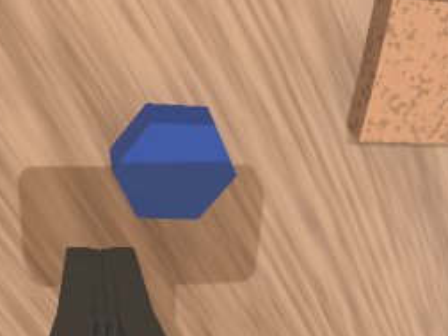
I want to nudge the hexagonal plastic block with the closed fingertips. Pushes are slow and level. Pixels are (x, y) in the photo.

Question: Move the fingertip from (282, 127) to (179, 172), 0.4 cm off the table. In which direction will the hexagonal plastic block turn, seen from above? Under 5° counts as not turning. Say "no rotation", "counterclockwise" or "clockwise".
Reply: clockwise
